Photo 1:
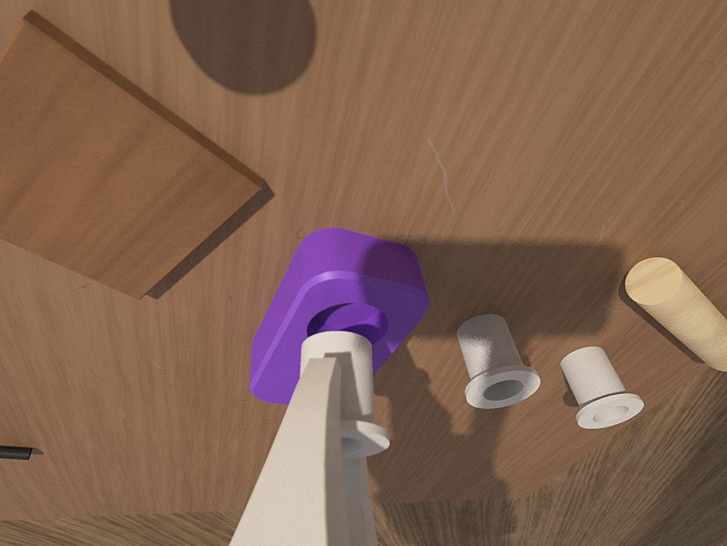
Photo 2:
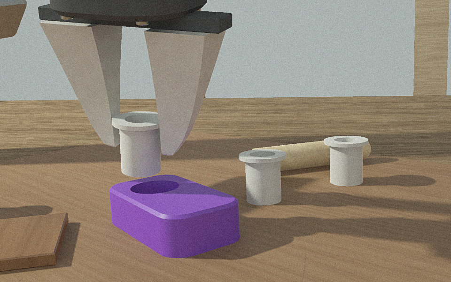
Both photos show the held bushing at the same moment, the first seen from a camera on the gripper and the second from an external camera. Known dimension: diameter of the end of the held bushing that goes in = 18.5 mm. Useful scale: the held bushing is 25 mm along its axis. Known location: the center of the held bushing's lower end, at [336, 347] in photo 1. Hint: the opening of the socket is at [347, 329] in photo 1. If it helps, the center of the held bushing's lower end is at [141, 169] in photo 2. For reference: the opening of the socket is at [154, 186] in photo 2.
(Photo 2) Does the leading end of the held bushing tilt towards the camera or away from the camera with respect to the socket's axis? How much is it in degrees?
9 deg away
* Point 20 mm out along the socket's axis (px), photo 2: [151, 146]
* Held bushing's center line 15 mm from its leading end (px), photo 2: [140, 139]
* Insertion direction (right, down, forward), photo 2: [0.05, 0.98, 0.19]
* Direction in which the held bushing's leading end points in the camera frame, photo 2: [-0.02, 0.95, 0.32]
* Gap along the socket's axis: 9.0 mm
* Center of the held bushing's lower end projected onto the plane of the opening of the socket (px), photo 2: [142, 188]
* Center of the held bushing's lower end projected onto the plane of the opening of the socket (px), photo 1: [334, 320]
